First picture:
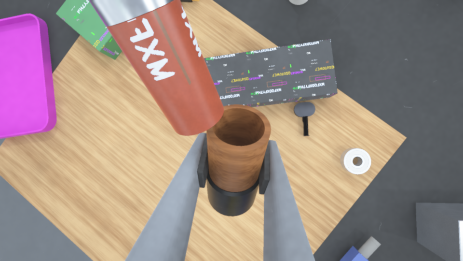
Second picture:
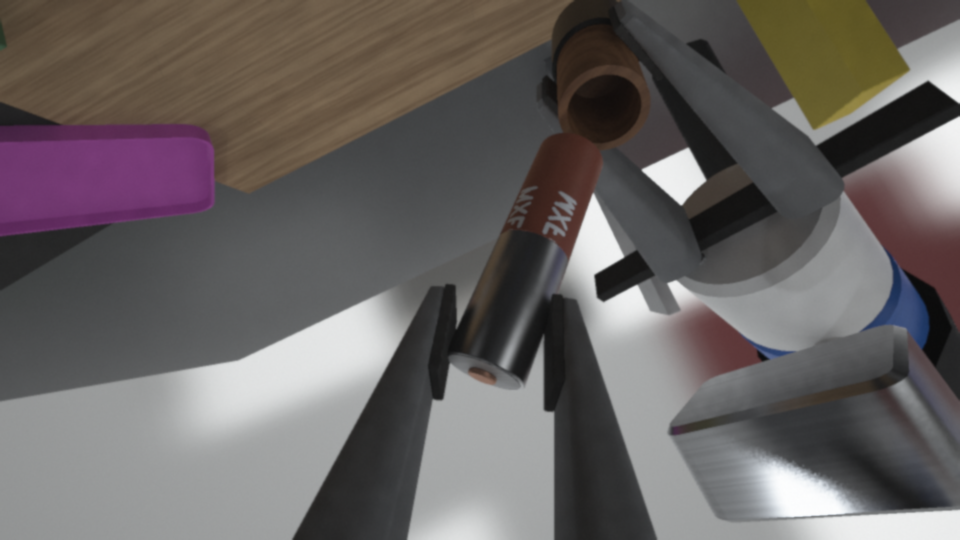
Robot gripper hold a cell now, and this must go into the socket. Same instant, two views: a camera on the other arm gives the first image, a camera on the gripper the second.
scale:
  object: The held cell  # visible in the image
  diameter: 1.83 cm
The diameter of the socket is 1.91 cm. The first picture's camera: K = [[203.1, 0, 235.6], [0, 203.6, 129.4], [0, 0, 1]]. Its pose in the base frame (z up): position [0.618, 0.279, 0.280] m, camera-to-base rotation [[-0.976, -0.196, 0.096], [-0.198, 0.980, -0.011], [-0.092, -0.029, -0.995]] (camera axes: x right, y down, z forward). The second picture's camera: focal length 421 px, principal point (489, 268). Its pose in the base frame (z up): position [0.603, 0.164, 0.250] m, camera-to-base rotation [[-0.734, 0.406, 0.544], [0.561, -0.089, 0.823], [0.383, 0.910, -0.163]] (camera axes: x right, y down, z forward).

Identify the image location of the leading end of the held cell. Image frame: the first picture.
(199, 117)
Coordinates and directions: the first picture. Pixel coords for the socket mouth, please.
(238, 125)
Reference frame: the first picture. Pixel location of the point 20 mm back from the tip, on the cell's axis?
(170, 63)
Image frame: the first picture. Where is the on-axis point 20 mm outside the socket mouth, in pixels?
(243, 77)
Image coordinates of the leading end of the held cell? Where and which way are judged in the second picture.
(570, 158)
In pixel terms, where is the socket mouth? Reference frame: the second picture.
(603, 111)
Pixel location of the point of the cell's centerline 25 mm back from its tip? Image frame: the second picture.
(542, 227)
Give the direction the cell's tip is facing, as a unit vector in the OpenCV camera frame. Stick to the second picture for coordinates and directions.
[0.37, -0.82, 0.44]
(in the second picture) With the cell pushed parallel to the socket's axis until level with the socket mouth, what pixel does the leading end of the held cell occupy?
(569, 150)
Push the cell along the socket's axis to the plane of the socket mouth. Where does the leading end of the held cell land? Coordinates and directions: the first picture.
(199, 126)
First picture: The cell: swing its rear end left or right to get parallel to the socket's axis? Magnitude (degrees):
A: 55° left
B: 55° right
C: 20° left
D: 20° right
D
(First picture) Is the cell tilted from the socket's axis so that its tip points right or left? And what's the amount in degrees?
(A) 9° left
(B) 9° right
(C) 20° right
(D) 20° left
C
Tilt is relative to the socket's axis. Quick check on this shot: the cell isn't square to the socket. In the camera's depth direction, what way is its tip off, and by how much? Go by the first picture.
Toward the camera, 7°
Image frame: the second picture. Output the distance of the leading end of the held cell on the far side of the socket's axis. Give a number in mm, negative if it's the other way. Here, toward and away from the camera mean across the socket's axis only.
9.7
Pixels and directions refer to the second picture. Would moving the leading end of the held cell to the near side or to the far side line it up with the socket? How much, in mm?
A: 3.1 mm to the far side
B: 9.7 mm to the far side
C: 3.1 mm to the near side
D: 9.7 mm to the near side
D
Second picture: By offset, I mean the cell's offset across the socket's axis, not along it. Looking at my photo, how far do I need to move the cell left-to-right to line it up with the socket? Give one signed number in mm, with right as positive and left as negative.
+10.1 mm
